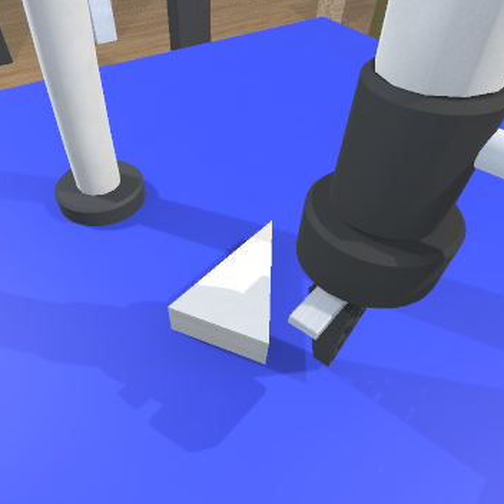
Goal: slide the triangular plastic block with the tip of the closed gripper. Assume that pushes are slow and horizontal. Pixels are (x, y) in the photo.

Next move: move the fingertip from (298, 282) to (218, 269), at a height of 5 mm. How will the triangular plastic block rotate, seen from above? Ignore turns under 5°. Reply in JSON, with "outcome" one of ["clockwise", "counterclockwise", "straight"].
{"outcome": "counterclockwise"}
